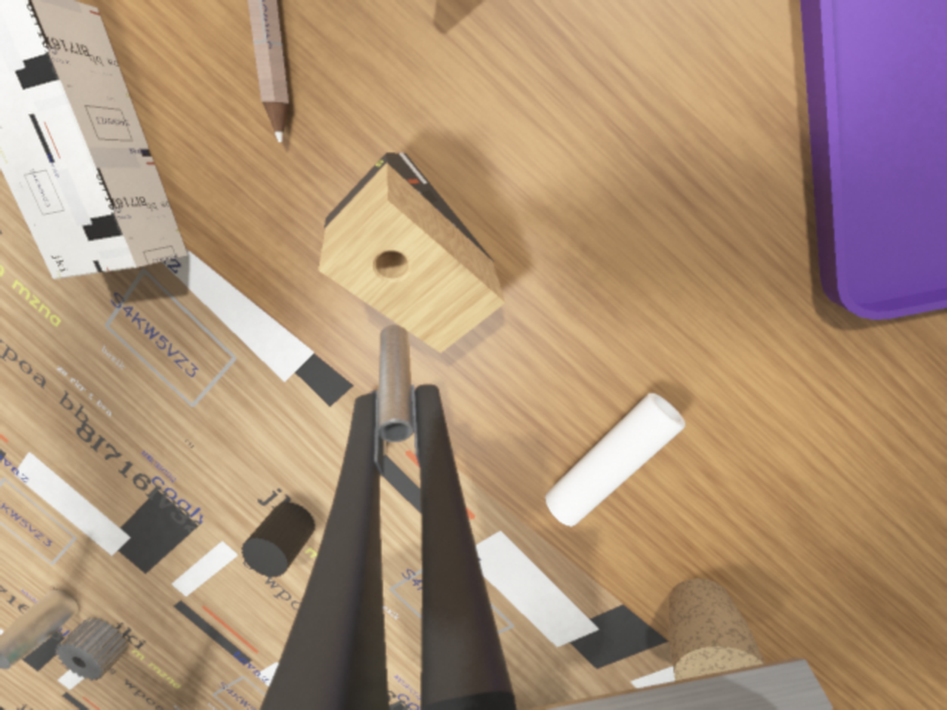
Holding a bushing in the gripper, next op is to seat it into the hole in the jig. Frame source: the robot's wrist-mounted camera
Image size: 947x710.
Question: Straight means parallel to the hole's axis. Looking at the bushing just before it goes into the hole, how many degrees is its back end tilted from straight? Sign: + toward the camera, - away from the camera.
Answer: +2.2°
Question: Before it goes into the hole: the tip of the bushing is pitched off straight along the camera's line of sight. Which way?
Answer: Away from the lens
